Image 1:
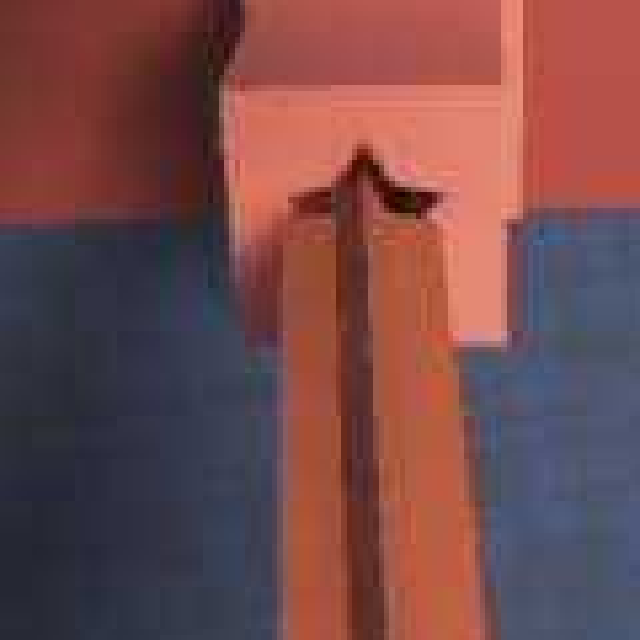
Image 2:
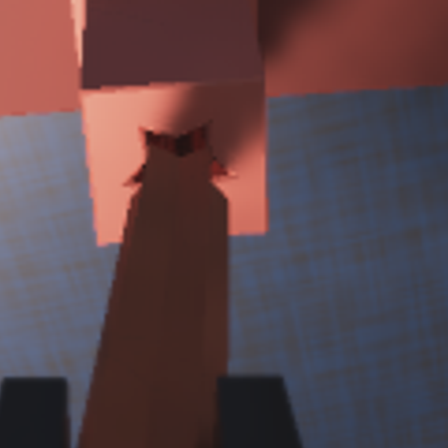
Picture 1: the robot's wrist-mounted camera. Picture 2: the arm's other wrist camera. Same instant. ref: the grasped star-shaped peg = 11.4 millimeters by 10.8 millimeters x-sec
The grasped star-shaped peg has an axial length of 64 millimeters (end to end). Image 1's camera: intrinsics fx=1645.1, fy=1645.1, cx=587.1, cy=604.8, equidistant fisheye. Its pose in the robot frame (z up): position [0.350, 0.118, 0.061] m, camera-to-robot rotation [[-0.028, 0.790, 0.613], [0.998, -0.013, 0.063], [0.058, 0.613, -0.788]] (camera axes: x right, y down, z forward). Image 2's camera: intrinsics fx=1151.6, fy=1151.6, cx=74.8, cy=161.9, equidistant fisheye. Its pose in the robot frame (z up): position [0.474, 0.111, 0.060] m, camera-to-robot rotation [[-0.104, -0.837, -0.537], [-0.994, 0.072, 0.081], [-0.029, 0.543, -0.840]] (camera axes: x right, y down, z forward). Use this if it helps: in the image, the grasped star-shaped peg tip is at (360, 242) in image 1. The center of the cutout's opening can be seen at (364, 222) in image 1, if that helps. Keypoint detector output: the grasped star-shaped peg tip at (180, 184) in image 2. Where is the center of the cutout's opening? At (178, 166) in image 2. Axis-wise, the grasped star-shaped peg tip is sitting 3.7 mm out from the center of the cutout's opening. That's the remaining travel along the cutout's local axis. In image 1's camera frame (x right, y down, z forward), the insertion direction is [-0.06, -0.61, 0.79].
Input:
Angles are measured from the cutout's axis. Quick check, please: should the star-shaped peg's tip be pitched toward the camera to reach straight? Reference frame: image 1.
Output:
No
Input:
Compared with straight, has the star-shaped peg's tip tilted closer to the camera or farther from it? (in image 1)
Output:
Closer to the camera.
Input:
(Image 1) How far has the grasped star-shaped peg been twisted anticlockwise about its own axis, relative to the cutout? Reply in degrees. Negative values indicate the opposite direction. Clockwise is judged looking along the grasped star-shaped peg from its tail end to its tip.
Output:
-4
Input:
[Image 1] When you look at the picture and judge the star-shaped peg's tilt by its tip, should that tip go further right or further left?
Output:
The tip should go further right.
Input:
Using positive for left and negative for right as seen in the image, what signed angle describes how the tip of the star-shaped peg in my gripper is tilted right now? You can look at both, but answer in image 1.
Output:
6°
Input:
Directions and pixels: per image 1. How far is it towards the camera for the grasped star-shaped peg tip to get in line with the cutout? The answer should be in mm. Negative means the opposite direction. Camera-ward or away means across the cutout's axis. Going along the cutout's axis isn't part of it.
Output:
-0.1
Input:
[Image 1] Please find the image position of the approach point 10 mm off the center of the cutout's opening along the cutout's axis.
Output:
(356, 281)
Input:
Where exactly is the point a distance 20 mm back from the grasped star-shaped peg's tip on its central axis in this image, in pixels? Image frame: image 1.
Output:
(369, 431)
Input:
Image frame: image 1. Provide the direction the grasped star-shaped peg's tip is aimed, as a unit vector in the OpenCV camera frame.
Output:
[-0.13, -0.76, 0.64]
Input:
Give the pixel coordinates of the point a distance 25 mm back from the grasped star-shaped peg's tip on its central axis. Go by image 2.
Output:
(169, 285)
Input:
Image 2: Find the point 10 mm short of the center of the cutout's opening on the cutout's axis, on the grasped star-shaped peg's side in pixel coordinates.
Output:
(182, 216)
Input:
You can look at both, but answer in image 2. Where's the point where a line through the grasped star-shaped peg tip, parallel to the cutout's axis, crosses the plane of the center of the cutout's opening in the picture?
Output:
(179, 166)
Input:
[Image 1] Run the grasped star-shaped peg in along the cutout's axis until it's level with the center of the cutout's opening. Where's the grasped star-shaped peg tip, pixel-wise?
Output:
(363, 221)
